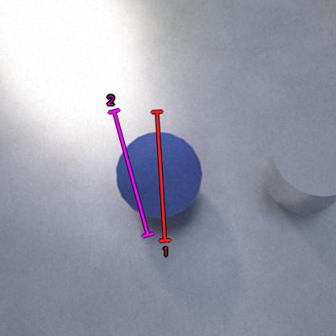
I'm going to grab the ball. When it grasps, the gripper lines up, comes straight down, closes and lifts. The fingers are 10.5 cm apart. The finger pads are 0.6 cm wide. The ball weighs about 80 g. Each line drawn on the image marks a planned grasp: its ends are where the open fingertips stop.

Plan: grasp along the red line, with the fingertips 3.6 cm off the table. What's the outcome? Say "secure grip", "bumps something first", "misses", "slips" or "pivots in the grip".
secure grip
